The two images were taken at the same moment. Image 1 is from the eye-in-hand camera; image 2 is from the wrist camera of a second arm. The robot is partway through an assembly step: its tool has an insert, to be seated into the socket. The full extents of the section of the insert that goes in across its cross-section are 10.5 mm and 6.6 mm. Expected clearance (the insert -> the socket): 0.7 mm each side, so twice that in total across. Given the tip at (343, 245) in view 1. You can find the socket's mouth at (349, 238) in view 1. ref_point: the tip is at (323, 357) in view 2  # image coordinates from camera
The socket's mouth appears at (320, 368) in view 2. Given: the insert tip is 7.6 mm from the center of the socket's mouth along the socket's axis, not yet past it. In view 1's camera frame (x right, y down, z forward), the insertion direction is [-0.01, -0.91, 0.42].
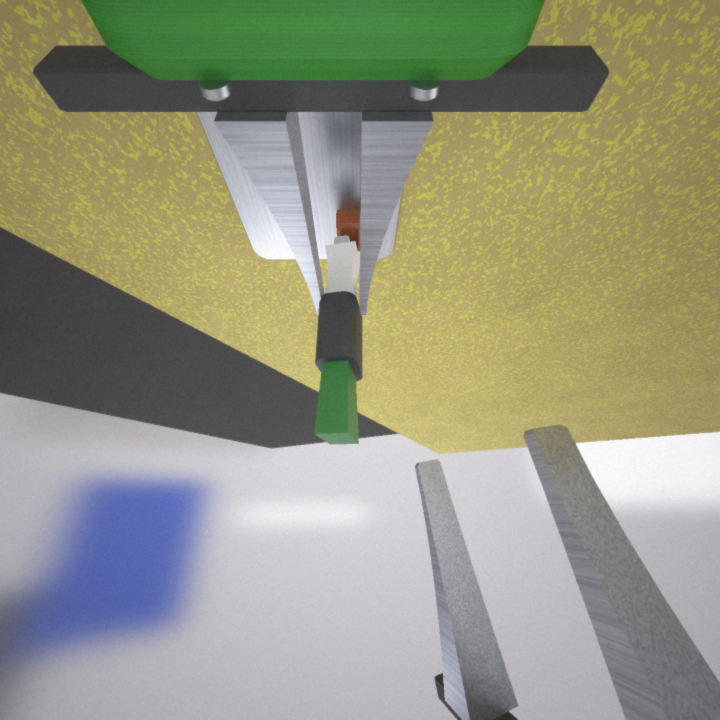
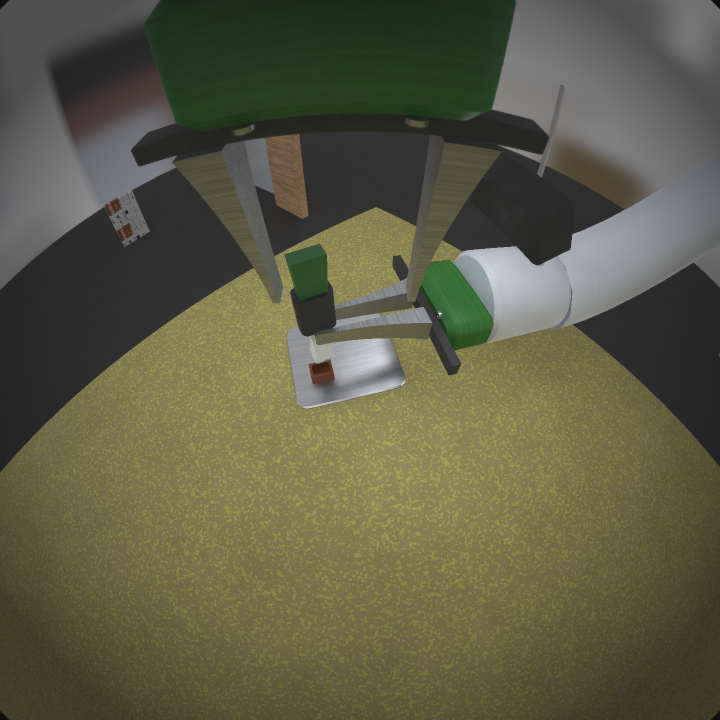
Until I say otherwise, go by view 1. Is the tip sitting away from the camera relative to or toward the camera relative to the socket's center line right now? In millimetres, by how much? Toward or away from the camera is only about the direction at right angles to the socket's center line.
toward, 3 mm
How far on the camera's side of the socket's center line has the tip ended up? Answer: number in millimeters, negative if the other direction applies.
3
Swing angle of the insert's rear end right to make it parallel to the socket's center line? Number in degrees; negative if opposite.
0
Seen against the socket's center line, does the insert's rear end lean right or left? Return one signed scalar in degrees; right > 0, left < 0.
0
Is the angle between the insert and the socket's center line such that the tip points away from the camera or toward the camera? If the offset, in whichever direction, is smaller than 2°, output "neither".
neither
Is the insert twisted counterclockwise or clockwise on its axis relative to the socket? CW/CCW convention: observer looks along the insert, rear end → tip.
counterclockwise
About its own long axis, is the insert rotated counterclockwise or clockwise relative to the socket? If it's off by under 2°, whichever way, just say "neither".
counterclockwise
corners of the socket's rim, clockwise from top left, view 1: (340, 227), (358, 227), (358, 249), (341, 249)
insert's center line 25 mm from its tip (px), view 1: (342, 291)
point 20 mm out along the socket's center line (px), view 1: (349, 272)
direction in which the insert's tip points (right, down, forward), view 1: [0.00, -0.91, 0.42]
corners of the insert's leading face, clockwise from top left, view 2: (314, 356), (328, 351), (332, 358), (317, 364)
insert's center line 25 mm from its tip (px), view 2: (318, 333)
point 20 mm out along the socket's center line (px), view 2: (317, 350)
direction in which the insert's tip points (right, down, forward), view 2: [0.01, 0.57, 0.82]
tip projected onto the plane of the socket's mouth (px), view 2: (324, 364)
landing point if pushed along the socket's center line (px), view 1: (343, 233)
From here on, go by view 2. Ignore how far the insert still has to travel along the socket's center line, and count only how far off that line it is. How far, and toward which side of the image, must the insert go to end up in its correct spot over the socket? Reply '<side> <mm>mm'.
left 3mm
